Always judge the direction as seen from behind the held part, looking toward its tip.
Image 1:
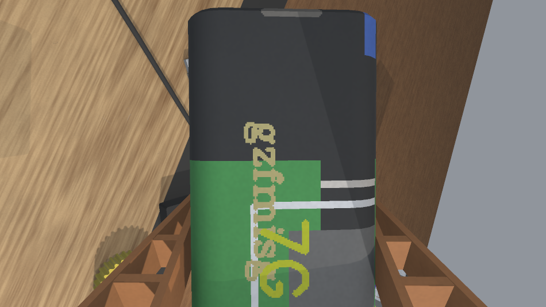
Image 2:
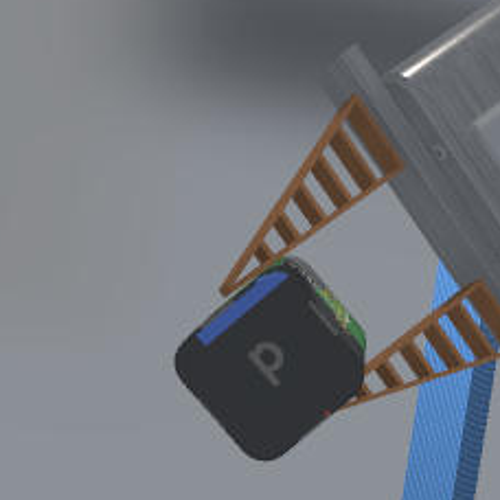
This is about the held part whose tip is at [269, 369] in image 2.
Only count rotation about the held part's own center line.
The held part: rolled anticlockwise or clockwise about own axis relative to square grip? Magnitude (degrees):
clockwise, 5°

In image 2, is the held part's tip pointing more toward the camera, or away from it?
toward
